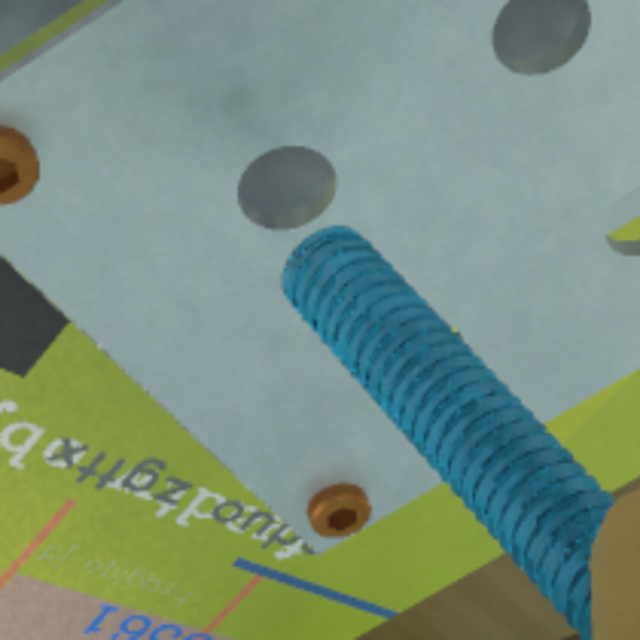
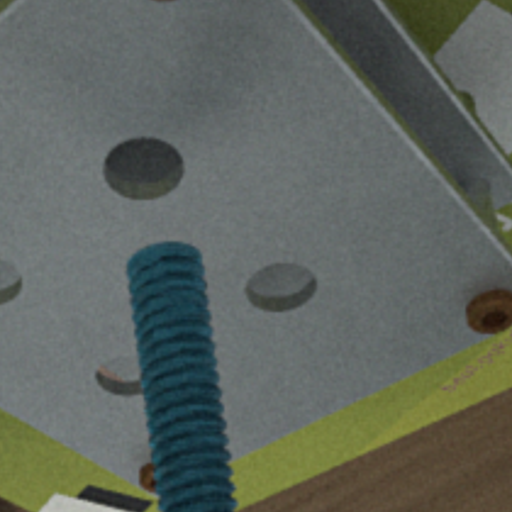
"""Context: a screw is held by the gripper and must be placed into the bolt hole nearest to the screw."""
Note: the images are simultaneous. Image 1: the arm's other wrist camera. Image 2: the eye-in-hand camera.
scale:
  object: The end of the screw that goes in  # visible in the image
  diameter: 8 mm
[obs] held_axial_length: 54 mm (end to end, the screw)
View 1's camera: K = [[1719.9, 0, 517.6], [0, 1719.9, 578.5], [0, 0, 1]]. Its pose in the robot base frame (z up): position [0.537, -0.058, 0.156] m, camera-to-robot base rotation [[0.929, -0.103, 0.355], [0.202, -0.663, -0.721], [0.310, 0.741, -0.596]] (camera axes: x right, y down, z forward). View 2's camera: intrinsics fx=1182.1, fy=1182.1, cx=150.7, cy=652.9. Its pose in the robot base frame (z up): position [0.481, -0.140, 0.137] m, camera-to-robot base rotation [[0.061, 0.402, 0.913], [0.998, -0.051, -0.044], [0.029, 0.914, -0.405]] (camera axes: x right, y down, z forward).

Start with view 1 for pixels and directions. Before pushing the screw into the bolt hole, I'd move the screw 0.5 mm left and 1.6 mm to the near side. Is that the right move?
No. That move goes the wrong way. Swing the screw's rear end 15.3° left, pivoting on its tip. Shift the screw 0.5 mm left and 1.6 mm to the far side. Then slide it straight in.
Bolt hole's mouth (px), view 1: (287, 188)
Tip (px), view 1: (323, 266)
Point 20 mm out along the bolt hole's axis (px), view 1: (347, 348)
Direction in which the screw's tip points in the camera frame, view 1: [-0.55, -0.63, 0.54]
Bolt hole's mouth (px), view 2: (143, 169)
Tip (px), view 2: (163, 259)
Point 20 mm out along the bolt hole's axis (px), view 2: (149, 323)
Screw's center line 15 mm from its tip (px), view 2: (183, 401)
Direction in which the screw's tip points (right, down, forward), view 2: [-0.12, -0.98, 0.16]
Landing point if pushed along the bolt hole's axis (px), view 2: (159, 167)
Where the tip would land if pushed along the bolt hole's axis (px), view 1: (287, 171)

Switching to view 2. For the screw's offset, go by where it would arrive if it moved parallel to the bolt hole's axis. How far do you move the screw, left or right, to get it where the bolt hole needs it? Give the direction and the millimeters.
1.7 mm left
